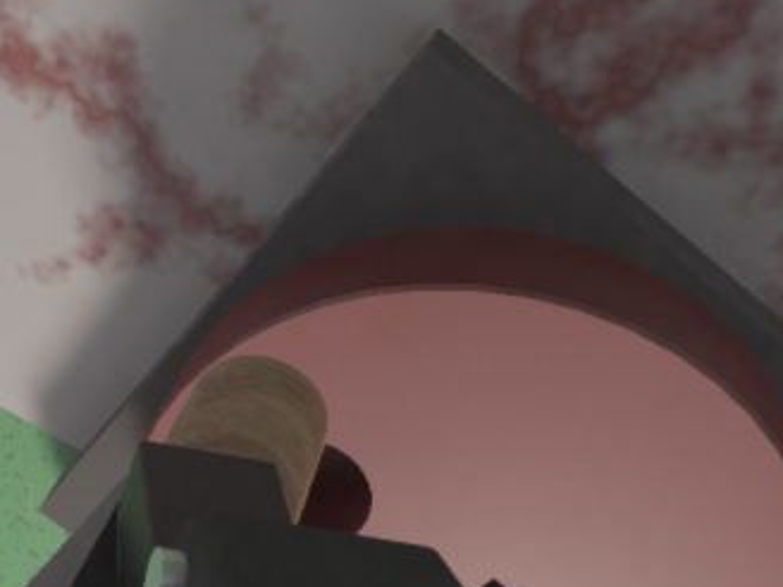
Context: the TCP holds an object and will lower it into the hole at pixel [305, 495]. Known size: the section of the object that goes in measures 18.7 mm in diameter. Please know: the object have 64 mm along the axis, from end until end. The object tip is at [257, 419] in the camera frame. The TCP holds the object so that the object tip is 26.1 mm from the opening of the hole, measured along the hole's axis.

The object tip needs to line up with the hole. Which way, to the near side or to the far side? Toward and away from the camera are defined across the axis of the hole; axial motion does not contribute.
Far side
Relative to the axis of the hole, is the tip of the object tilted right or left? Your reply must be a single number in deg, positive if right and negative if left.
0
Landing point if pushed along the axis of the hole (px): [296, 330]
